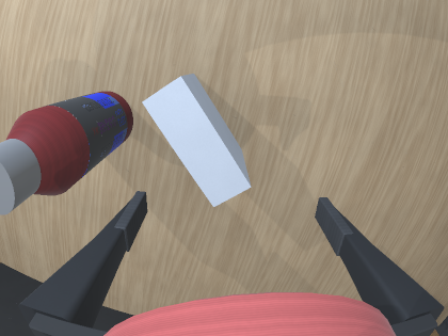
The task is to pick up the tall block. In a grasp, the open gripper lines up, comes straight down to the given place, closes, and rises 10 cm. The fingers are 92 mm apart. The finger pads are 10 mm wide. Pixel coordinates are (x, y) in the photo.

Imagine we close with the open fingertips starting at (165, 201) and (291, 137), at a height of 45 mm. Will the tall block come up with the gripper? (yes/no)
yes
